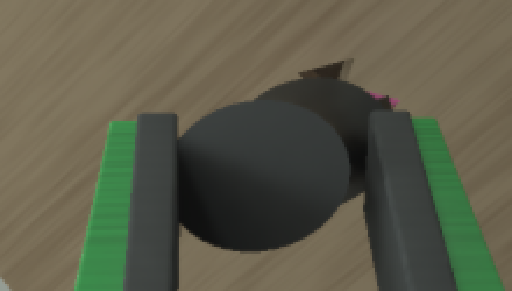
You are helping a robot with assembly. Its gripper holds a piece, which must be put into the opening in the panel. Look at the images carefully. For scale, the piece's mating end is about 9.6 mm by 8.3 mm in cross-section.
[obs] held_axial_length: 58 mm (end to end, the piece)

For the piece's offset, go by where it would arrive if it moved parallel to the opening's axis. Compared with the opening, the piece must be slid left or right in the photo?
Left
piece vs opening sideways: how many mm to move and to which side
5.8 mm, left
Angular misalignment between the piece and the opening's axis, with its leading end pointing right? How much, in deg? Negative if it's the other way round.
17
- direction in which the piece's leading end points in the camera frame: [0.37, -0.06, 0.93]
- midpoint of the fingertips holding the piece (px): (272, 162)
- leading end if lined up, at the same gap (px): (336, 110)
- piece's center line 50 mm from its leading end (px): (275, 164)
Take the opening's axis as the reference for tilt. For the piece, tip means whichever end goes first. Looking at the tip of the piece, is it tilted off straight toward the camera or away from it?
Away
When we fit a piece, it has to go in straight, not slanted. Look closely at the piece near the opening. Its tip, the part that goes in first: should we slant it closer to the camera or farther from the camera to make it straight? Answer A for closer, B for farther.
A
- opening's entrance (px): (330, 79)
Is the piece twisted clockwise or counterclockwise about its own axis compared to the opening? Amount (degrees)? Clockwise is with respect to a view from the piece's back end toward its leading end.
clockwise, 25°
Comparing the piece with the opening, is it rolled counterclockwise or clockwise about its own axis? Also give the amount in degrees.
clockwise, 25°
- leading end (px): (370, 108)
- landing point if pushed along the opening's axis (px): (363, 76)
